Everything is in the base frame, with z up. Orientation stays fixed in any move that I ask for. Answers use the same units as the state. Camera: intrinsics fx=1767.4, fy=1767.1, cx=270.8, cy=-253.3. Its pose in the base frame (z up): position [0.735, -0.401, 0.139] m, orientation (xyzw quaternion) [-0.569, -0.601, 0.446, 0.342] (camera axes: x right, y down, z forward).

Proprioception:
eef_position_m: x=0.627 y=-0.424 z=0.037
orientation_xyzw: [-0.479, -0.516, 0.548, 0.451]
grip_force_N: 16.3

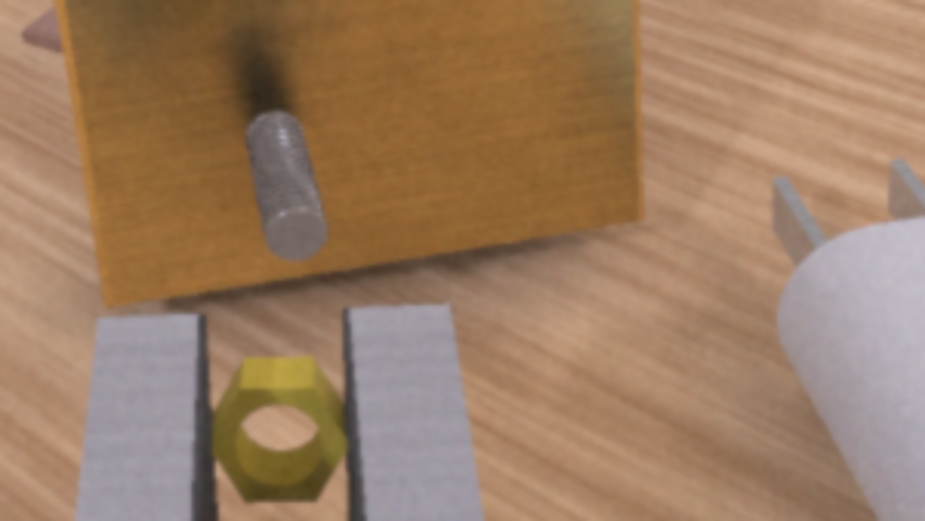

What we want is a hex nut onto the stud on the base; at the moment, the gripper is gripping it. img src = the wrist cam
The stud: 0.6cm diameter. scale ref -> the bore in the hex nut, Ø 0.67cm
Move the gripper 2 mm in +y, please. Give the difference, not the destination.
x=0.000 y=0.002 z=0.000
